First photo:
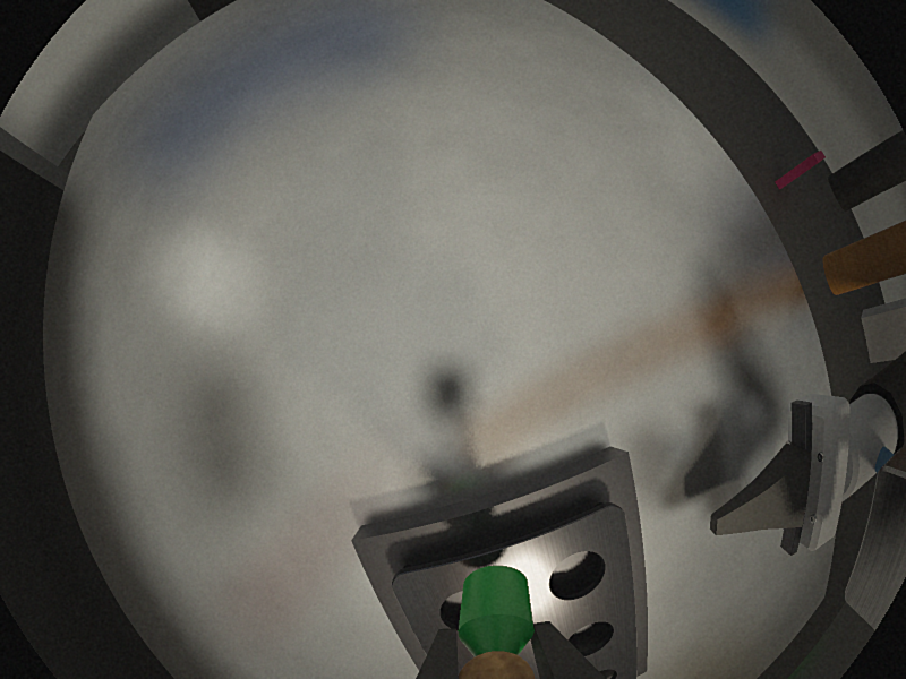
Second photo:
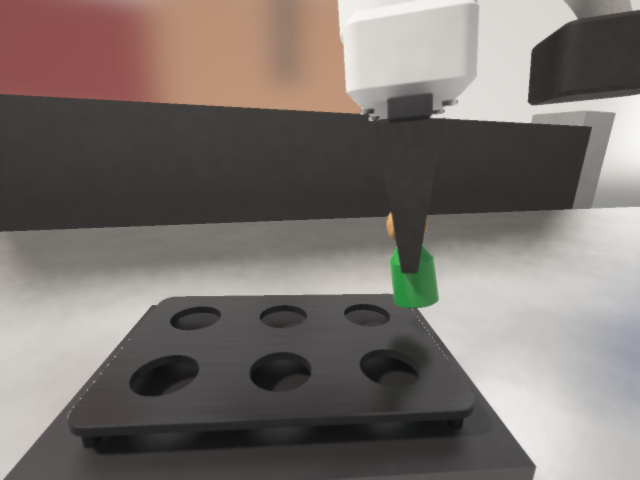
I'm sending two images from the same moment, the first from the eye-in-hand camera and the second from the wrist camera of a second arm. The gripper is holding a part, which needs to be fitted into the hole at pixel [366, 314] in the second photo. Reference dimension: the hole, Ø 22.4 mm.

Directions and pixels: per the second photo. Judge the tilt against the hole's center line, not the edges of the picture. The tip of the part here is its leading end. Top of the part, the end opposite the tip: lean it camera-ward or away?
Camera-ward
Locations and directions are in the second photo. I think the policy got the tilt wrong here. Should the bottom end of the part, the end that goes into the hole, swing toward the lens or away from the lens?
away
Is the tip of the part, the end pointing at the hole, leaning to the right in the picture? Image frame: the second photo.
Yes
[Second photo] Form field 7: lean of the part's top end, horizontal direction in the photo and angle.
Left, 13°
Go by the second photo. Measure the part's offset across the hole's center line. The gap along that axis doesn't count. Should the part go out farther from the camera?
Yes
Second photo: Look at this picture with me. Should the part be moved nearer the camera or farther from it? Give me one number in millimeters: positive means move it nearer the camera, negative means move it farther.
-5.5 mm
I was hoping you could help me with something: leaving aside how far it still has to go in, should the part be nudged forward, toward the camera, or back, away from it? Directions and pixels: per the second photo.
back
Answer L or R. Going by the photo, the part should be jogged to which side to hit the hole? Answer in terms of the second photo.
L
